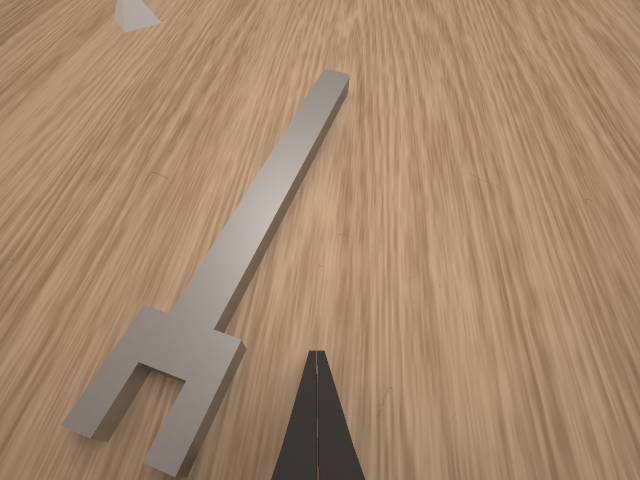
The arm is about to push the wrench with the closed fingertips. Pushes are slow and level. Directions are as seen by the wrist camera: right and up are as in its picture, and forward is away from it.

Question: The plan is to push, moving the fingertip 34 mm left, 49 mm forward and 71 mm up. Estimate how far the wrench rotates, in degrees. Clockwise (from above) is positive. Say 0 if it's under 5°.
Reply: 0

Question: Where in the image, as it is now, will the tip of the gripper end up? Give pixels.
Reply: (248, 181)

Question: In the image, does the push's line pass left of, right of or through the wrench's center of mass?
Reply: Through it
